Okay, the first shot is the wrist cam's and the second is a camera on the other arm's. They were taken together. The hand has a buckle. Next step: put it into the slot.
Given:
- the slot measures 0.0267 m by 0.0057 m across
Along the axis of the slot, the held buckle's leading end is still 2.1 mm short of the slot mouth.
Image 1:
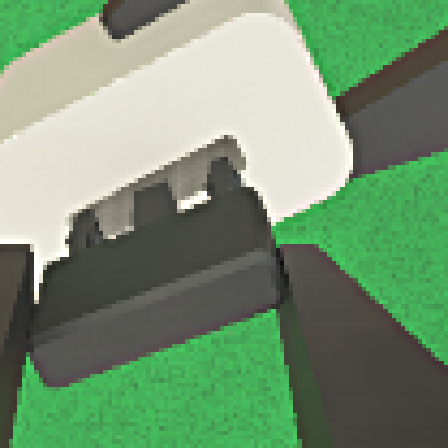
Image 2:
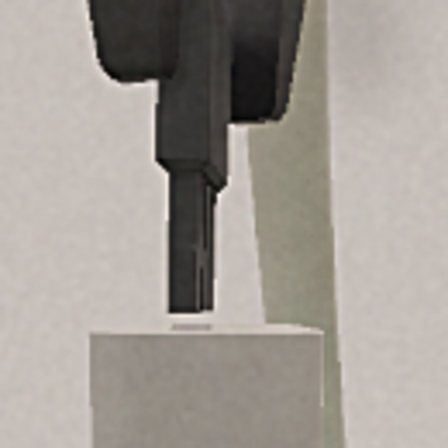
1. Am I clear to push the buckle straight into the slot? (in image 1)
Not yet. Twist the buckle 5.8° counterclockwise, as seen from its tail end. Then slide it straight in.
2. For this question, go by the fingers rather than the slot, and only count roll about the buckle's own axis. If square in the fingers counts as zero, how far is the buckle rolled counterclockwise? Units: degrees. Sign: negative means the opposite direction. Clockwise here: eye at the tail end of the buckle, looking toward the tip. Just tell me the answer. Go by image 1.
22.5
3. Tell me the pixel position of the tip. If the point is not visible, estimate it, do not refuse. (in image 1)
(156, 198)
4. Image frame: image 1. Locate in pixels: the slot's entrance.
(156, 192)
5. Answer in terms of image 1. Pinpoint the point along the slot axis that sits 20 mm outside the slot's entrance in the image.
(156, 251)
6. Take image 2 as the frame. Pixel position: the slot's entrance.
(191, 327)
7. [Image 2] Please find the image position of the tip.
(191, 312)
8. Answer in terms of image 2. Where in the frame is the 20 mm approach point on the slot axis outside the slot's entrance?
(191, 180)
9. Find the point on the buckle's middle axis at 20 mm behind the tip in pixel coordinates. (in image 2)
(195, 164)
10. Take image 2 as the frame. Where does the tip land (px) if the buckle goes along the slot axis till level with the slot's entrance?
(191, 327)
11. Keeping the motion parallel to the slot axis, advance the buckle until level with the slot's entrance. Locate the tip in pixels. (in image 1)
(156, 192)
